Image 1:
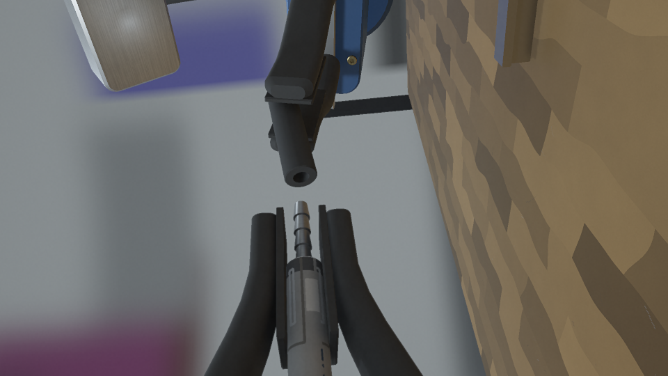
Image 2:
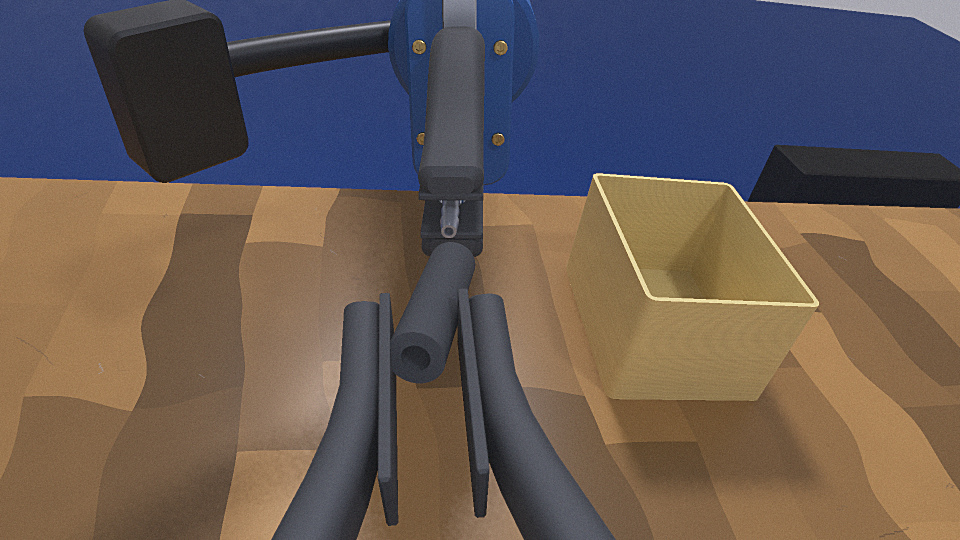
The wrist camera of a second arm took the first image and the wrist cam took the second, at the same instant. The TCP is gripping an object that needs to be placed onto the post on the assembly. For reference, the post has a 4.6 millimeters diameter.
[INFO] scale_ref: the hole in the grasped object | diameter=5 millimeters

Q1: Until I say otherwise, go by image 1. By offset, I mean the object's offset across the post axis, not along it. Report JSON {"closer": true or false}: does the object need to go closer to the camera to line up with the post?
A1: {"closer": true}
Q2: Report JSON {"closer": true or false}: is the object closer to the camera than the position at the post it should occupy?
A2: {"closer": false}
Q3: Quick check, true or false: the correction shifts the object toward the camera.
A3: True
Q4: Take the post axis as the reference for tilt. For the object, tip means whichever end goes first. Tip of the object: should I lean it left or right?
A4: Left.
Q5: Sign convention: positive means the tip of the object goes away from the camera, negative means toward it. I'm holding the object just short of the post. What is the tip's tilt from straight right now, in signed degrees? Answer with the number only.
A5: 7
